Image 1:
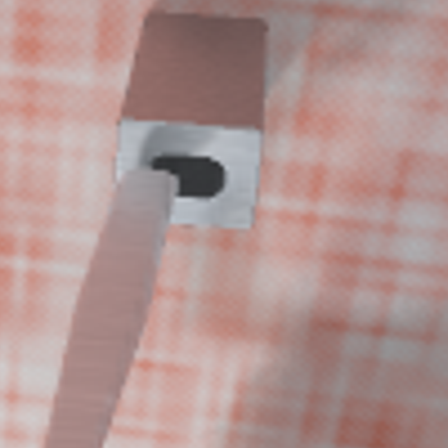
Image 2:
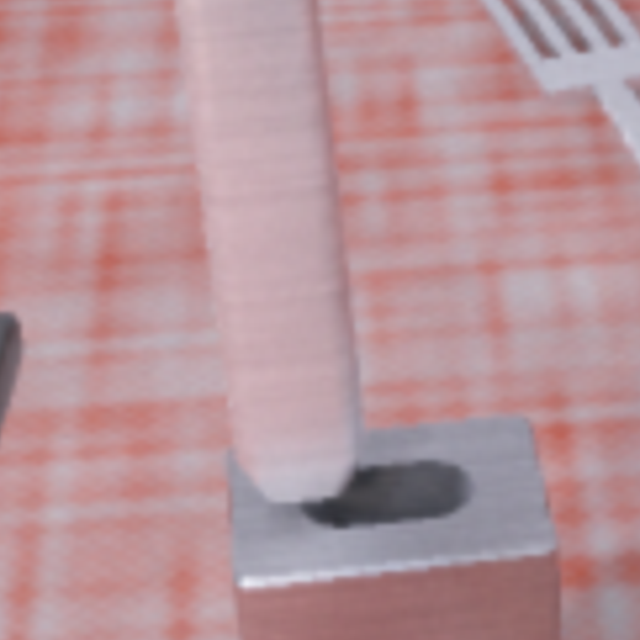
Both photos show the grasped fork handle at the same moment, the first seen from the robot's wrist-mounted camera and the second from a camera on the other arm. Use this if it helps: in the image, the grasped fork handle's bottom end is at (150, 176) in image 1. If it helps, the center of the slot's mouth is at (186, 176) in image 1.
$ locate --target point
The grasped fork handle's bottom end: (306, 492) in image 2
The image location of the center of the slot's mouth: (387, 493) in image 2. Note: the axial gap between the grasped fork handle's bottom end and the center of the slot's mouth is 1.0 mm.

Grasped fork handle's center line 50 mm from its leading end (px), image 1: (119, 282)
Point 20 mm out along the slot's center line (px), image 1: (179, 227)
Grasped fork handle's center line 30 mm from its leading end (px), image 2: (265, 153)
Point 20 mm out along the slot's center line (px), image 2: (369, 286)
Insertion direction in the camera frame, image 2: [0.02, 0.85, 0.52]
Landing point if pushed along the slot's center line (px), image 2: (307, 502)
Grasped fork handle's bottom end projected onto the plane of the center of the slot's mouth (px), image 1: (150, 173)
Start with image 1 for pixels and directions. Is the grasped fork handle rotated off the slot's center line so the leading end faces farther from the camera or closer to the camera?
Farther
